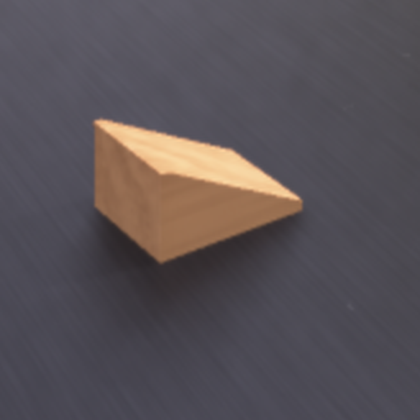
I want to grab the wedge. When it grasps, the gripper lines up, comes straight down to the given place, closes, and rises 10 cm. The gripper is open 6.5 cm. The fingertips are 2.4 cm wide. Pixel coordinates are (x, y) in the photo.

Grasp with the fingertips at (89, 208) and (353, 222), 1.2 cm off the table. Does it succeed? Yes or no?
No
